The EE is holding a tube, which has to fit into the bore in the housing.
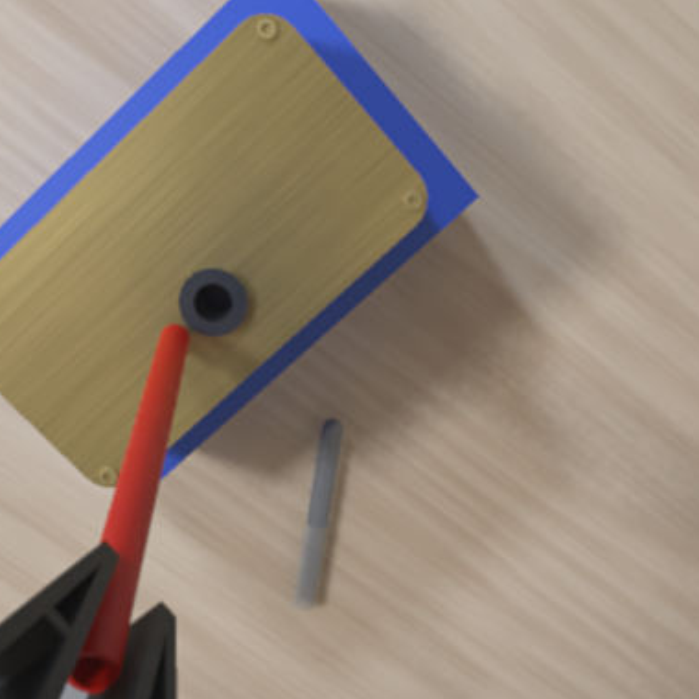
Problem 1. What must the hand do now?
Tilt the tube's rear end 10 deg toward the top of the picture, pivoting on its tip. Shift the tube 10 mm to the right and 9 mm toward the top of the picture. Then slide it straight in.
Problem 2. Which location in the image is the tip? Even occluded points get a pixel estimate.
(175, 338)
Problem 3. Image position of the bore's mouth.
(212, 302)
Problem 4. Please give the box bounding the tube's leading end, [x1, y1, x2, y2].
[160, 324, 189, 352]
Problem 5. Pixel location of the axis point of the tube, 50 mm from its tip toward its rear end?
(154, 418)
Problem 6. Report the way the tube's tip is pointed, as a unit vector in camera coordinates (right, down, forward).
[-0.04, -0.43, 0.90]
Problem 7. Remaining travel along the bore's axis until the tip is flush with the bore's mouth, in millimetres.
Hard to tell from nearly end-on: probably 0 to 17 mm. A look from the side would settle it.
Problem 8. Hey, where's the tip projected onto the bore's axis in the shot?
(212, 304)
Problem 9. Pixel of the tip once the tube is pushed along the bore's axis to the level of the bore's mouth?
(176, 336)
